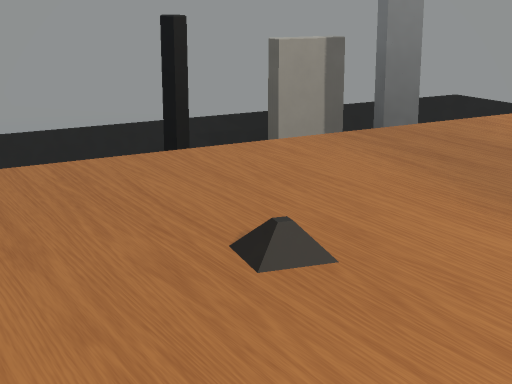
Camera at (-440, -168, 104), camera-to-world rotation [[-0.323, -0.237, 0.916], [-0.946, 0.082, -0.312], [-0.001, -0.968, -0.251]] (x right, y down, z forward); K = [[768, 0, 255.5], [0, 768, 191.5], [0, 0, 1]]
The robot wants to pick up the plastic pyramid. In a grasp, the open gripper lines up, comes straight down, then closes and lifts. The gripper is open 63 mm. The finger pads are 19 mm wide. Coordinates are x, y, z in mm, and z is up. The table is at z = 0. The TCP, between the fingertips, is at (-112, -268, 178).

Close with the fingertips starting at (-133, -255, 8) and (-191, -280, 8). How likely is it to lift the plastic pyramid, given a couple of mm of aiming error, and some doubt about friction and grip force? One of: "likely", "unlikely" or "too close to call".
unlikely
